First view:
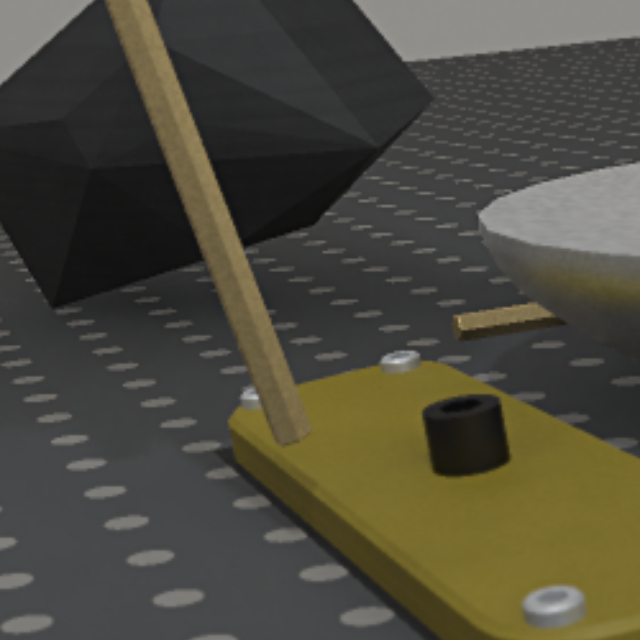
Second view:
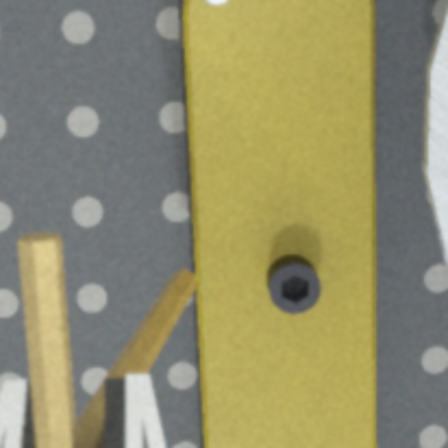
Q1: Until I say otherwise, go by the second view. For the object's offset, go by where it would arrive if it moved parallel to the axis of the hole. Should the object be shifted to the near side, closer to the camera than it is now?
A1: No
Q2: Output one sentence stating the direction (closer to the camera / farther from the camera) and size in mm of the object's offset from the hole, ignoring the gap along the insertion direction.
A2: The object is 5.5 mm closer to the camera.
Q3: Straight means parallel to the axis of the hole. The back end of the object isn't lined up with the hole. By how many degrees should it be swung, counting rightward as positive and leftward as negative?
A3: +11°
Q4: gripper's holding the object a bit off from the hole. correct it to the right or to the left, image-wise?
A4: to the right
